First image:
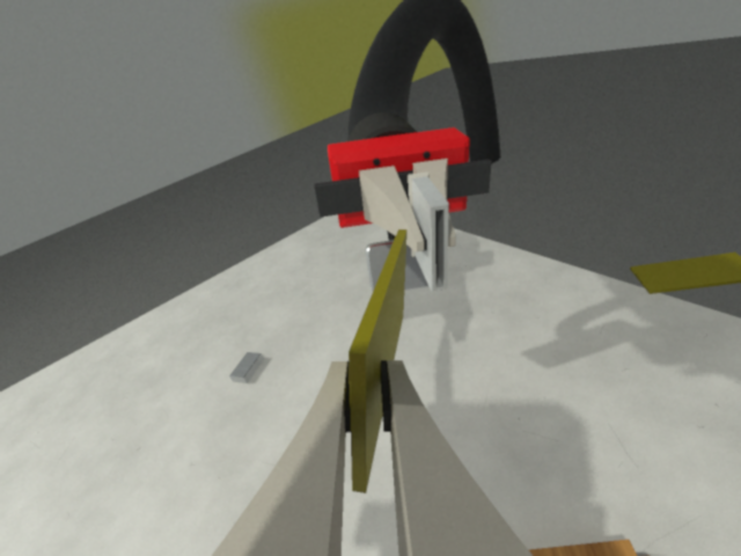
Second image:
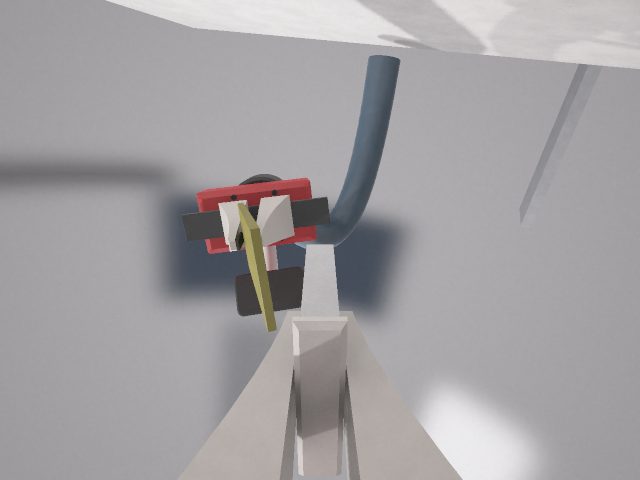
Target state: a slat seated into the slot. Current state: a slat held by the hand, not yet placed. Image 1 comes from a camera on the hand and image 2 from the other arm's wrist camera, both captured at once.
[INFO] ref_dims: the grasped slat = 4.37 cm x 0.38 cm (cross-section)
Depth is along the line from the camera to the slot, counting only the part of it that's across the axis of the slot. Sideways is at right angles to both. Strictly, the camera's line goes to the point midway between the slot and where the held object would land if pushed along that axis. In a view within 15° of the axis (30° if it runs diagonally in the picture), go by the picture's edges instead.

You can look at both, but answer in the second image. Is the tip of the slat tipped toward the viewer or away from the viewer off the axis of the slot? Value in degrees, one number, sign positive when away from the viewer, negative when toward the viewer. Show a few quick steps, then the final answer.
Tip at (263, 282)
50 mm back along its center line: (252, 252)
If it were straight, that would be at (278, 233)
The difference has a component of 19.8 px away from the viewer
At about 1.69 px/mm, that's 19.8 / 1.69 = 11.7 mm
Its back end leans asin(11.7 / 50) = 14° that way, so its tip points toward the viewer
Answer: -14
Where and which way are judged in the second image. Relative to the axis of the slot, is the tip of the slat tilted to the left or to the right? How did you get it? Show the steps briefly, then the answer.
Tip at (263, 282)
50 mm back along its center line: (252, 252)
If it were straight, that would be at (278, 233)
The difference has a component of 23.3 px to the left
At about 1.88 px/mm, that's 23.3 / 1.88 = 12.4 mm
Its back end leans asin(12.4 / 50) = 14° that way, so its tip points to the right
Answer: right
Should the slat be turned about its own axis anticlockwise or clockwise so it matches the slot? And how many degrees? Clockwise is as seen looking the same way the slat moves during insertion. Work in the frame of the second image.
6° anticlockwise
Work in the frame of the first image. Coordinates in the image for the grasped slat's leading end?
(401, 274)
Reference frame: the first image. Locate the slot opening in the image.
(439, 251)
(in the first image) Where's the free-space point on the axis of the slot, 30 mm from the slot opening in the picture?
(458, 284)
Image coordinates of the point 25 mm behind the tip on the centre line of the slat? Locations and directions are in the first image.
(394, 298)
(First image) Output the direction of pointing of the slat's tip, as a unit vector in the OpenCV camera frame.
[0.18, -0.39, 0.90]
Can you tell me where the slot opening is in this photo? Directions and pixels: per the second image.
(320, 305)
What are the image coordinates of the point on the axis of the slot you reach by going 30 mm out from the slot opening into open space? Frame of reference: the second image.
(320, 265)
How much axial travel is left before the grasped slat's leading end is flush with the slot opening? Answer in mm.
13.6 mm
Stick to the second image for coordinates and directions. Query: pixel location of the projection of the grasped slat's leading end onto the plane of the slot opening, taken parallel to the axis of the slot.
(258, 302)
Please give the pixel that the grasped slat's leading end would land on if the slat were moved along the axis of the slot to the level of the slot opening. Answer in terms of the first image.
(395, 259)
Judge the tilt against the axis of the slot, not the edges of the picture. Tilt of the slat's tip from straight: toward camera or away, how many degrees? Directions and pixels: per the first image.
Away, 16°
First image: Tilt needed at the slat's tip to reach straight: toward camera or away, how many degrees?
Toward, 16°
